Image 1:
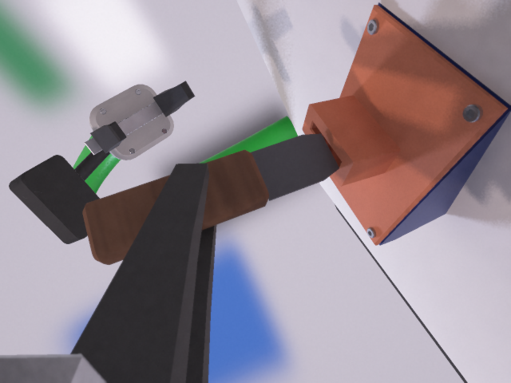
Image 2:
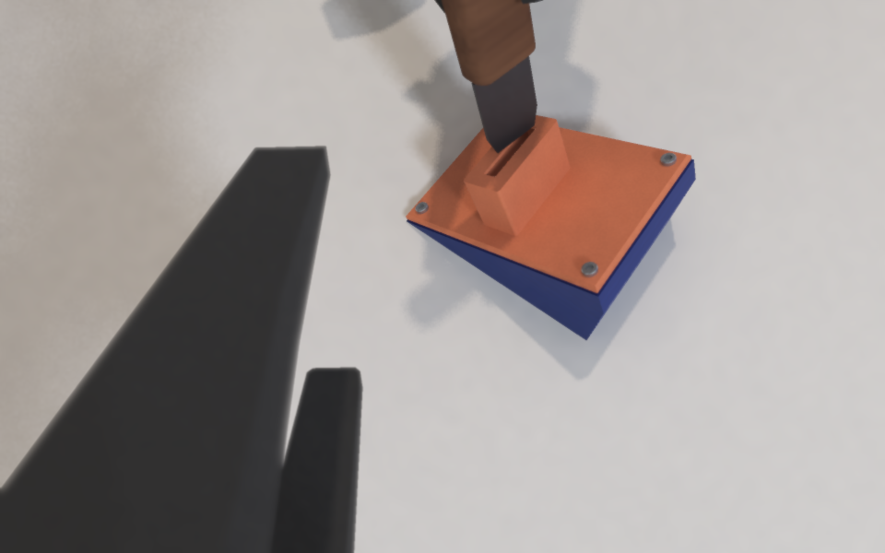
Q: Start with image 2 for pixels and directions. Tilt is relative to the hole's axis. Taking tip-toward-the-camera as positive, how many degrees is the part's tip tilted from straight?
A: -6 degrees

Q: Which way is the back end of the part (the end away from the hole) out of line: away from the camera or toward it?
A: Toward it

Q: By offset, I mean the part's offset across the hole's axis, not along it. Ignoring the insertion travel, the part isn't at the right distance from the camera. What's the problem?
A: It's too far from the camera.

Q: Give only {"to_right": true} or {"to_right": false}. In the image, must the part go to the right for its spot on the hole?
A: {"to_right": false}

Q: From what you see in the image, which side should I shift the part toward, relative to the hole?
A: The left

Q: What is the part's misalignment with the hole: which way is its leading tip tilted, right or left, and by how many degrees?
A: Left, 5 degrees

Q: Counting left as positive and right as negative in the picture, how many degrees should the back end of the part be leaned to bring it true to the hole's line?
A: 5°

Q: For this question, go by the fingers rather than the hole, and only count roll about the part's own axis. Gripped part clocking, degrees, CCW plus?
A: -31°

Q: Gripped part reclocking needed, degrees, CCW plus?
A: +31°

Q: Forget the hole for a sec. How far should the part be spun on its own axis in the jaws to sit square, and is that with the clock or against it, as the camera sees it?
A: 31 degrees against the clock

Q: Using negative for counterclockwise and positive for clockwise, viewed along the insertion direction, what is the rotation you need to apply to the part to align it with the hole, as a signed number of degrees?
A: -14°
